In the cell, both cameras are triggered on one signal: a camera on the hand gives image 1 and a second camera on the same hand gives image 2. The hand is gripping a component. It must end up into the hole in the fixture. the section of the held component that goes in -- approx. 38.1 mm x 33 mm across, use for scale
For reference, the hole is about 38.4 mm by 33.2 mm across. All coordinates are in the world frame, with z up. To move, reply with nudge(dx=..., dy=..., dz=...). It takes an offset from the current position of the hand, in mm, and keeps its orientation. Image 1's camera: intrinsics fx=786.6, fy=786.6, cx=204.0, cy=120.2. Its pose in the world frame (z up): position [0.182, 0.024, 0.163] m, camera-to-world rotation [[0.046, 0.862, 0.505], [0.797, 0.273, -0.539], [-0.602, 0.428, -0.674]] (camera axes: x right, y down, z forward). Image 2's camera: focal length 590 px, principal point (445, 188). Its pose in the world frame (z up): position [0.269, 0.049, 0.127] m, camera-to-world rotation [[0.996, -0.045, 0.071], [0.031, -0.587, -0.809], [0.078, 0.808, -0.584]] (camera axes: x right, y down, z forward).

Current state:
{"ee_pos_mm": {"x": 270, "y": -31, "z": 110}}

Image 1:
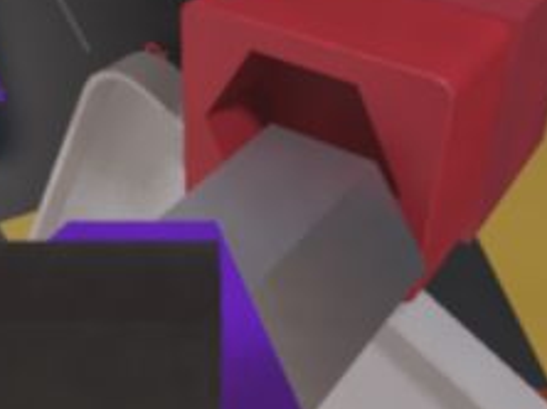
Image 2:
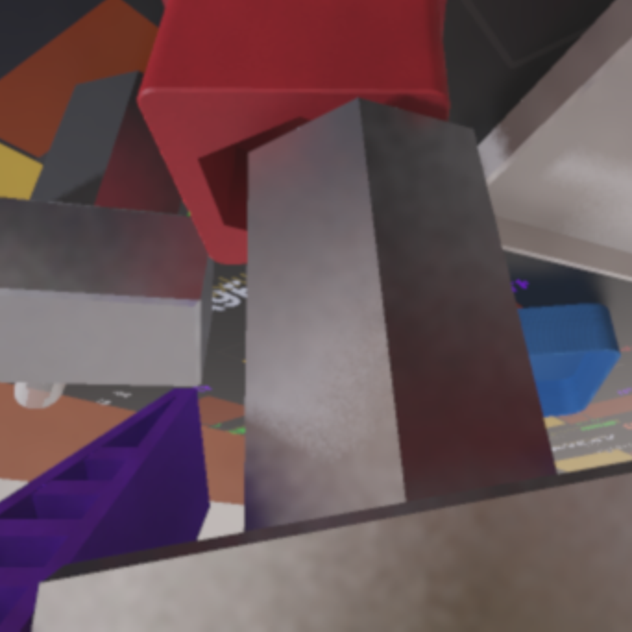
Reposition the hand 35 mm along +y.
nudge(dx=0, dy=35, dz=0)
